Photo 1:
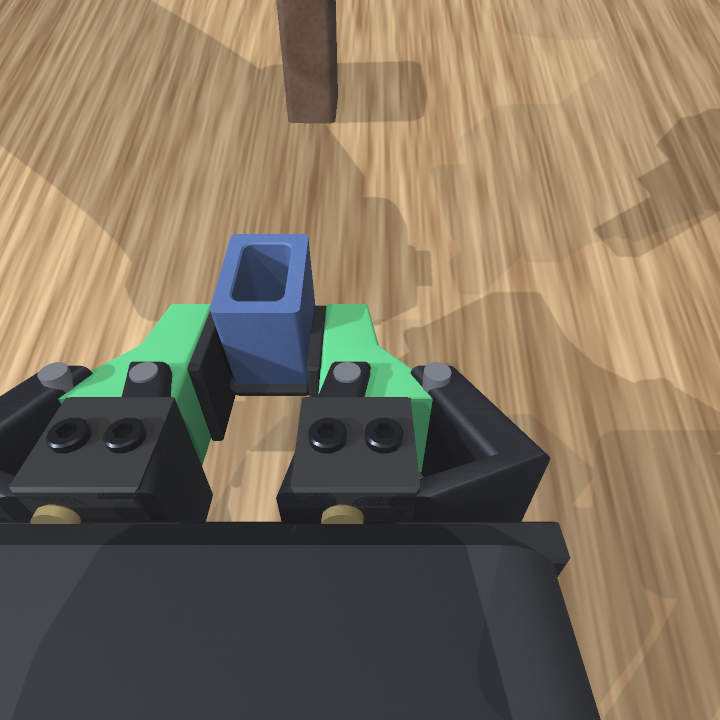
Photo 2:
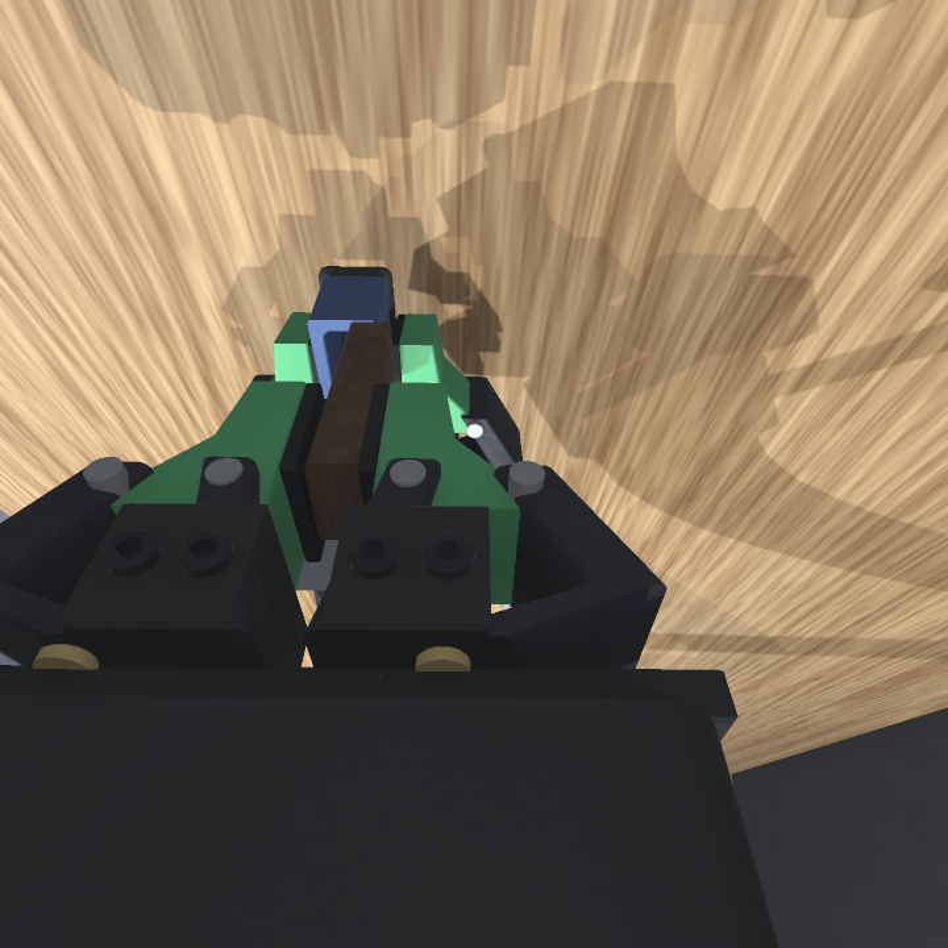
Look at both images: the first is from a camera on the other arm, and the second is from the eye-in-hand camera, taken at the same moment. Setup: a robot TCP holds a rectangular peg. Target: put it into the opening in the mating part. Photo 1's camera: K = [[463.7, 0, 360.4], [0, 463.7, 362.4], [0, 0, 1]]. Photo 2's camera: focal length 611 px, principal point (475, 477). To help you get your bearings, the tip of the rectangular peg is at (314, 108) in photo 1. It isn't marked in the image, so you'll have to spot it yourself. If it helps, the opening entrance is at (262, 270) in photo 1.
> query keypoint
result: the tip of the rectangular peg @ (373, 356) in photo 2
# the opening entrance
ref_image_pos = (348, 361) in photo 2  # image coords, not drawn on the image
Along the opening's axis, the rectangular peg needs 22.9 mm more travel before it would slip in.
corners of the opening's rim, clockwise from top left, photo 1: (244, 243), (292, 243), (283, 300), (229, 300)
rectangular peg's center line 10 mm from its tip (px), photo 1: (310, 41)
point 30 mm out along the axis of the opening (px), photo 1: (228, 107)
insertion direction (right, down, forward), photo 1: [0.00, 0.63, 0.78]
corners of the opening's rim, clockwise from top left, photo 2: (322, 331), (363, 332), (371, 389), (333, 389)
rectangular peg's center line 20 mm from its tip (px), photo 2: (360, 412)
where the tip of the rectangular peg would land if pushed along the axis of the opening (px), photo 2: (385, 299)
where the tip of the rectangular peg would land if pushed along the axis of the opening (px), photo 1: (322, 218)

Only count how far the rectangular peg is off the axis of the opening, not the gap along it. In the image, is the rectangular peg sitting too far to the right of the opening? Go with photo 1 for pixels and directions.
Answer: Yes

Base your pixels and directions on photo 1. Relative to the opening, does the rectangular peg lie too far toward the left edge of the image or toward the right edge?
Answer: It lies too far toward the right edge.

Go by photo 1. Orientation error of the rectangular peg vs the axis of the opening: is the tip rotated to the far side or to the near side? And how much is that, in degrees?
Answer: near side, 5°

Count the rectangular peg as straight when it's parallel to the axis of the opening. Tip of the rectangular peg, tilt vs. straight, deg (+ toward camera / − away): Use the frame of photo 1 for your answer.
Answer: 5°

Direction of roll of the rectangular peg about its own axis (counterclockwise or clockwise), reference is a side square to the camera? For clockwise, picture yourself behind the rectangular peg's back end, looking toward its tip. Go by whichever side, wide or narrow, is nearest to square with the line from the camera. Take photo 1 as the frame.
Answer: clockwise

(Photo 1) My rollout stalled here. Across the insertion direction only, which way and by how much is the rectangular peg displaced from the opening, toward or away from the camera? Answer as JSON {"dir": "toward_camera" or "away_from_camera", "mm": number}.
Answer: {"dir": "away_from_camera", "mm": 15.2}

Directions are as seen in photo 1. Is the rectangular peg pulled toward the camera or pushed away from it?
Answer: pushed

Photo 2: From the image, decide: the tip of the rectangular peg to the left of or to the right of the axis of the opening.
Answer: right

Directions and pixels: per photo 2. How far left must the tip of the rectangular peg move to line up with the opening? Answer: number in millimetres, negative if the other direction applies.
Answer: 5.2

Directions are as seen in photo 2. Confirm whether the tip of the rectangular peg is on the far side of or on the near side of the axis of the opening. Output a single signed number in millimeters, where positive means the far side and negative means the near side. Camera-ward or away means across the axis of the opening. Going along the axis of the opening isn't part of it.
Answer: -19.7
